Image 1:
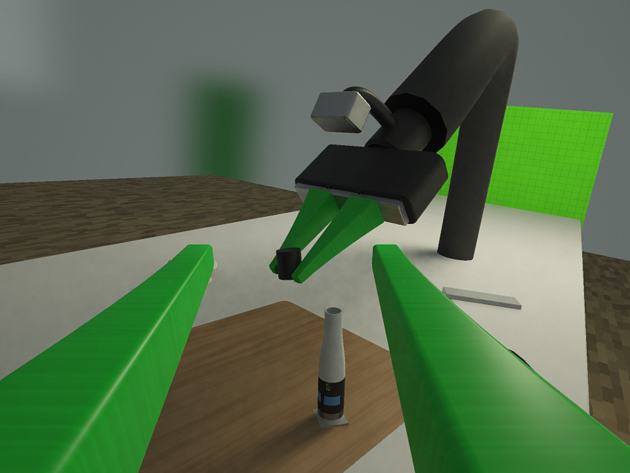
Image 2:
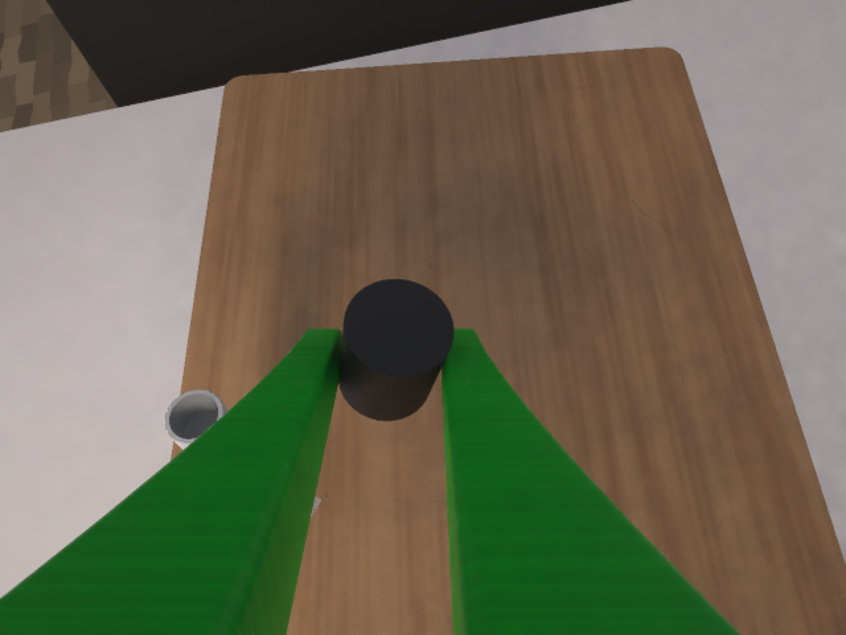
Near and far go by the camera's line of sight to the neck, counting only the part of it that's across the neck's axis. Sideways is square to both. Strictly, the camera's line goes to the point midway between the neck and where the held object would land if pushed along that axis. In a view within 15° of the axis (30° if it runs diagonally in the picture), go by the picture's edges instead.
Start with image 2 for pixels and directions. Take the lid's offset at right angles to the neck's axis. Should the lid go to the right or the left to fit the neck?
It should go to the left.
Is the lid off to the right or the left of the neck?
It's off to the right.
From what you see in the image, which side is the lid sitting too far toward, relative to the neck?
The right
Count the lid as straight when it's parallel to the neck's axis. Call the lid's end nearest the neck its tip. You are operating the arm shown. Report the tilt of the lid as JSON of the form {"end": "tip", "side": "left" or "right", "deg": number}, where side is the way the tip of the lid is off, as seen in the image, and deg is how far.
{"end": "tip", "side": "left", "deg": 7}
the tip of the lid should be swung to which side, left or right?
right
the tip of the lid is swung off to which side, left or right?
left
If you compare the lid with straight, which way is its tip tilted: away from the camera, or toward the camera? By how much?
Away from the camera, 6 degrees
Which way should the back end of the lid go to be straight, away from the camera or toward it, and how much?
Away from the camera, 6 degrees.
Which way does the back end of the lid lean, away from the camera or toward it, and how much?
Toward the camera, 6 degrees.
